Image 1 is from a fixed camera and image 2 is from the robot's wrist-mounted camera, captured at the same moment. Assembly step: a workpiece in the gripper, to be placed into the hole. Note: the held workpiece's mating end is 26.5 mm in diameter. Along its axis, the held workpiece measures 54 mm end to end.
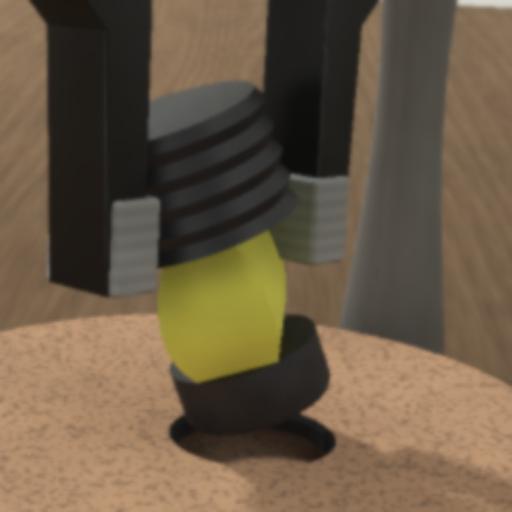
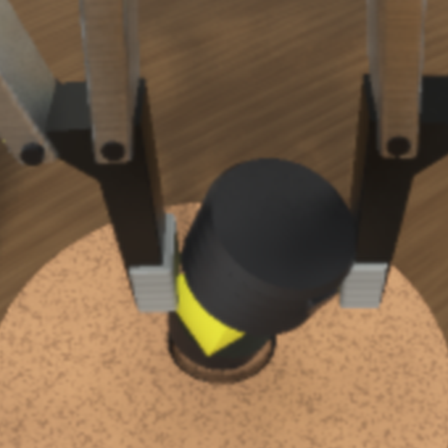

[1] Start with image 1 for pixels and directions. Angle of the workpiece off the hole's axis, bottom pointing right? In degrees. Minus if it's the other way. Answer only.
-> 21
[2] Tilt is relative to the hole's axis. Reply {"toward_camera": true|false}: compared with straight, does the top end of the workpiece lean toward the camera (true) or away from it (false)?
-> {"toward_camera": true}
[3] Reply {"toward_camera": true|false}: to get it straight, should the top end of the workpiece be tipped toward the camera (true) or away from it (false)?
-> {"toward_camera": false}
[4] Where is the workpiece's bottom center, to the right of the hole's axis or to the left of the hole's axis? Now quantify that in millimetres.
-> 1 mm right
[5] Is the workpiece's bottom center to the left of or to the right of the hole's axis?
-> Right
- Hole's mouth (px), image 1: (252, 435)
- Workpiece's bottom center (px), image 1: (259, 400)
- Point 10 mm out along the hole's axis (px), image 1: (255, 381)
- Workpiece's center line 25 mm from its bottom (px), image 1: (216, 271)
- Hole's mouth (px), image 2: (221, 338)
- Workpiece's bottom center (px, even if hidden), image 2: (215, 325)
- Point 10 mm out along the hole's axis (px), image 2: (221, 315)
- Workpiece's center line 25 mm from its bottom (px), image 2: (244, 282)
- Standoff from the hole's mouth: 6 mm
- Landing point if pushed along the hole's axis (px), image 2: (215, 339)
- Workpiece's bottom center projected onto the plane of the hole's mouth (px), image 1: (257, 432)
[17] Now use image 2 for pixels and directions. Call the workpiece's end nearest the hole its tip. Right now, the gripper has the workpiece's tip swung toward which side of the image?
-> Left
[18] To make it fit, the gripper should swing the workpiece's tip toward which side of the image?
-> Right
